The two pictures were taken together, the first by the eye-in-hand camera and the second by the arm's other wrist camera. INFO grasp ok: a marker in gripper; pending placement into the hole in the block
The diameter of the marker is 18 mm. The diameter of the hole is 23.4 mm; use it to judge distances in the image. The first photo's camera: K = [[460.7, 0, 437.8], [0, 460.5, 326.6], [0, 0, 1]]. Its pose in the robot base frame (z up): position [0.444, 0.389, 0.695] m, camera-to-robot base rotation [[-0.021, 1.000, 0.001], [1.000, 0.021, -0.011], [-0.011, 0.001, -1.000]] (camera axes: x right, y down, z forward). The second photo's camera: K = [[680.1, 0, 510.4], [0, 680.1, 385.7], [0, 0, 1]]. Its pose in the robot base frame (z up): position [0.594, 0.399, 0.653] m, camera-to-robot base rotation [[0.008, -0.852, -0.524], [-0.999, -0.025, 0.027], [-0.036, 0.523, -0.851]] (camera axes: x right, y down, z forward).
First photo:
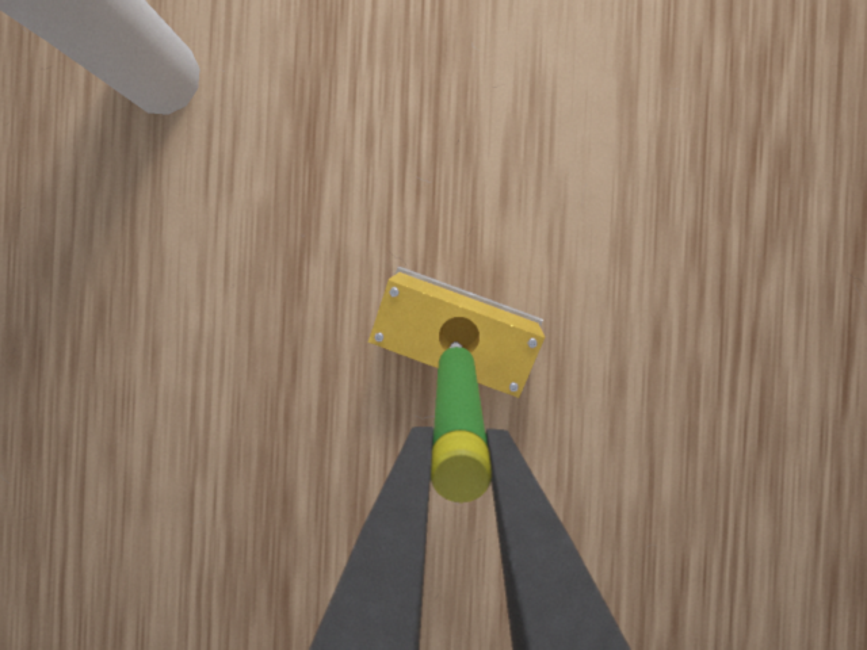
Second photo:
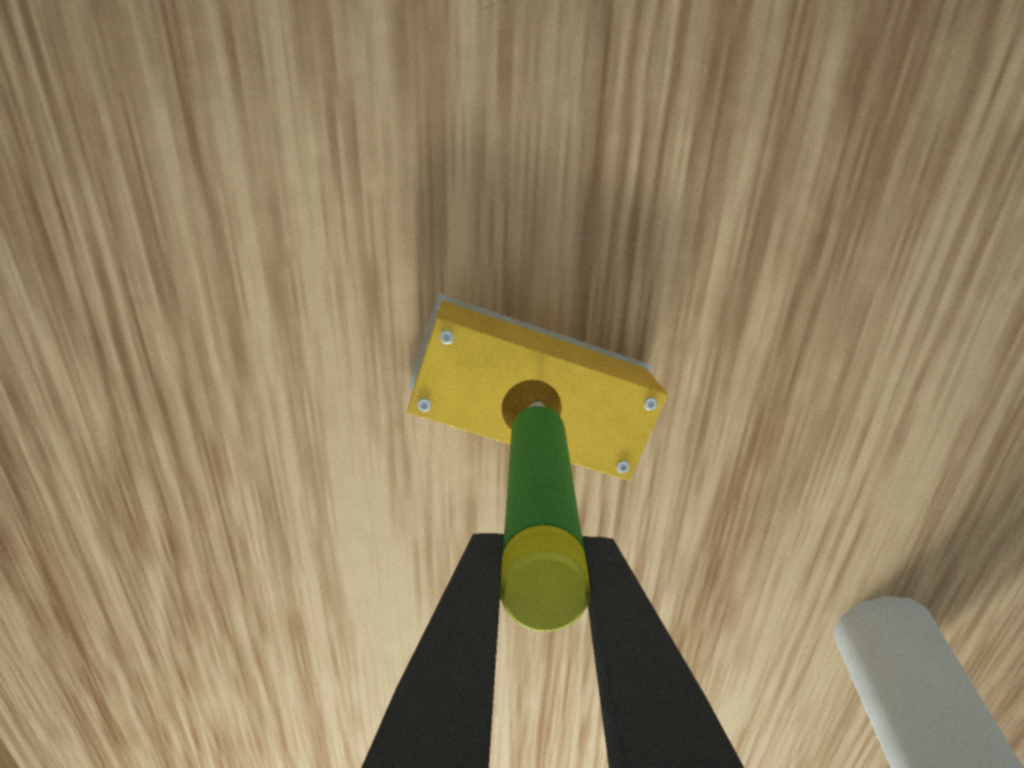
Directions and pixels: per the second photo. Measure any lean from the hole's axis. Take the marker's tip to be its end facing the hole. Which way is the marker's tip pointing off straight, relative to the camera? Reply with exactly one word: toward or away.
away

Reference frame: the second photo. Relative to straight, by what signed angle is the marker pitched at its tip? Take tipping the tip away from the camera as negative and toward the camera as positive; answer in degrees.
-3°

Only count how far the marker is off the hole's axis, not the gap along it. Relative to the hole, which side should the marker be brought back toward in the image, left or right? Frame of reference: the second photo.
Left

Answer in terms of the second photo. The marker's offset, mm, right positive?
2.6 mm

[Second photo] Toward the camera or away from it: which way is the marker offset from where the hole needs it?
Toward

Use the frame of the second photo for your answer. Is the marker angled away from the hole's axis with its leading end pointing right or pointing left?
Right

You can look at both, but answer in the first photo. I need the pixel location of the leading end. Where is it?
(455, 343)

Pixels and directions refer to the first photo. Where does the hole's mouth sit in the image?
(459, 336)

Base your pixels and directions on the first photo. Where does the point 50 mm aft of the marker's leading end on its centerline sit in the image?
(456, 376)

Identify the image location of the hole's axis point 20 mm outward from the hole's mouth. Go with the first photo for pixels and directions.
(457, 346)

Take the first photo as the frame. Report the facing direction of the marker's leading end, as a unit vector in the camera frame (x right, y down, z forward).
[0.02, -0.27, 0.96]

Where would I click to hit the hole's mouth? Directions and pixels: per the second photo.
(531, 408)

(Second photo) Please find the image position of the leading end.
(536, 401)

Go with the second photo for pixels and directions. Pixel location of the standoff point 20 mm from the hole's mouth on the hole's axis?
(535, 427)

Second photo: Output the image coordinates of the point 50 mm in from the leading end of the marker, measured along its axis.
(538, 449)

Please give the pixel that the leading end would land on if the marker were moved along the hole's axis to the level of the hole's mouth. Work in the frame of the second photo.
(536, 400)

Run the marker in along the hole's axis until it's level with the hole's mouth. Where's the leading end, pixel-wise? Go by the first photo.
(455, 342)

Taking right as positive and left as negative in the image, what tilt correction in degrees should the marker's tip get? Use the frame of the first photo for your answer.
4°

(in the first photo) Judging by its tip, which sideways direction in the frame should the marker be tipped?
Right
